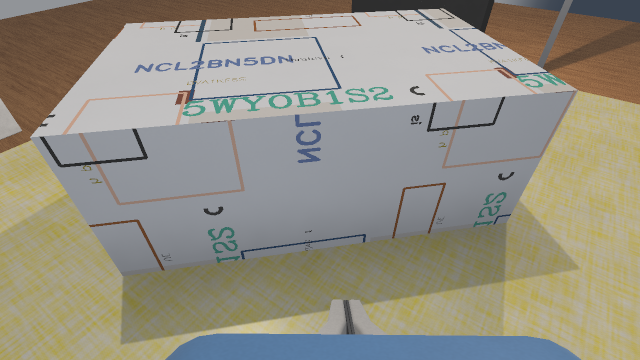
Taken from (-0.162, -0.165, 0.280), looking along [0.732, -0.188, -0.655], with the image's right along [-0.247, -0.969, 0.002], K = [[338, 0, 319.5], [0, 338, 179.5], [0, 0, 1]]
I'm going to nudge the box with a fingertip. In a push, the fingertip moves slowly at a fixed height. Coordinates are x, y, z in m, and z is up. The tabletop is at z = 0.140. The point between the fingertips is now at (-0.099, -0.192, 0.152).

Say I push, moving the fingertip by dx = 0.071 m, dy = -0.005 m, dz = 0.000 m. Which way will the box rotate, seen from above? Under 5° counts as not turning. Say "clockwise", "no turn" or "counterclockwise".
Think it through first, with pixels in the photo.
The push goes from (345, 312) to (316, 192).
In the photo, it goes mostly up.
The center of mass is at (310, 119). Projected to the push's height, it's at (310, 158).
The push's line passes through the center of mass.
Pushing up, through the center of mass, slides it with almost no turn.
Answer: no turn

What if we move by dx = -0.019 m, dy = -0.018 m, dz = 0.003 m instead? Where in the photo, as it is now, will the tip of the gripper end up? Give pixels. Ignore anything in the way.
(409, 345)

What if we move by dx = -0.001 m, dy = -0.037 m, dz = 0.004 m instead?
(434, 288)
